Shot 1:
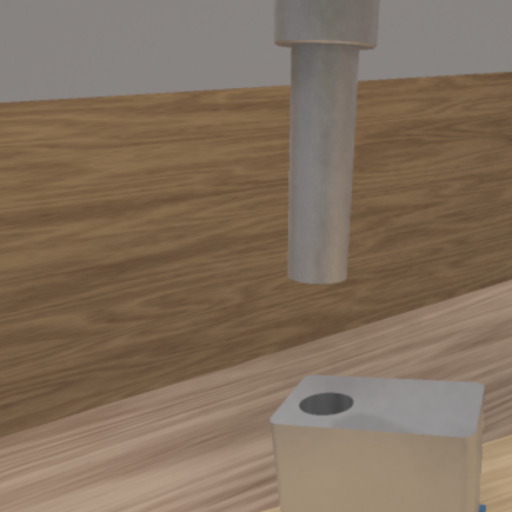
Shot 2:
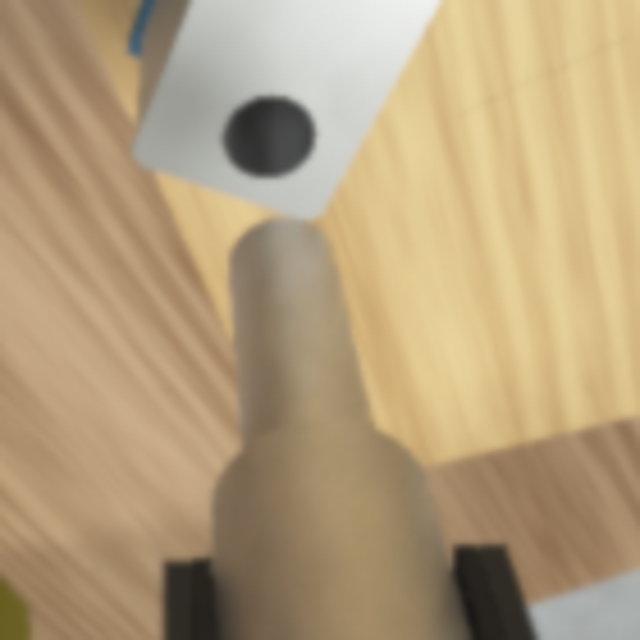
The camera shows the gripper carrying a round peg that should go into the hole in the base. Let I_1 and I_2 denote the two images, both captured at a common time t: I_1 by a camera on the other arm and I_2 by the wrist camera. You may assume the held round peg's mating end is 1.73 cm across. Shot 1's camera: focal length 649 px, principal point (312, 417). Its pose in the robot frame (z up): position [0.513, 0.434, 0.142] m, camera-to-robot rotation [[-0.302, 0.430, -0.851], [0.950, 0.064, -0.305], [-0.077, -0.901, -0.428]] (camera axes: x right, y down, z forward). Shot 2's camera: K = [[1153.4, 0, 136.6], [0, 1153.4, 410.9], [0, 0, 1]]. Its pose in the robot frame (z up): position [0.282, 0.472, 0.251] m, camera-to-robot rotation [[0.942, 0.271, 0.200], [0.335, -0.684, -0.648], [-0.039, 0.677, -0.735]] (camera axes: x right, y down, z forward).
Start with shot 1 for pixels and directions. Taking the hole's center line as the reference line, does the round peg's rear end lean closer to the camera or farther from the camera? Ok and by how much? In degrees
Closer, 1°

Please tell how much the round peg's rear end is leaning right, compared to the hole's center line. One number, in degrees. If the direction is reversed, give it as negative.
6
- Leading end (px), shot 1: (317, 276)
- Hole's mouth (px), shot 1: (326, 403)
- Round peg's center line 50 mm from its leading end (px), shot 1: (324, 83)
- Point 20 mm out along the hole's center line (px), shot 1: (321, 344)
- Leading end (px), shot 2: (281, 265)
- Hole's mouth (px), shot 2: (269, 138)
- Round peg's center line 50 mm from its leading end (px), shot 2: (311, 460)
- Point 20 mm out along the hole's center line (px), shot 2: (274, 195)
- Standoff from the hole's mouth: 40.8 mm
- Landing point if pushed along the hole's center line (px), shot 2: (269, 137)
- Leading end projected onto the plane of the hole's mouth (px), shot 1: (326, 403)
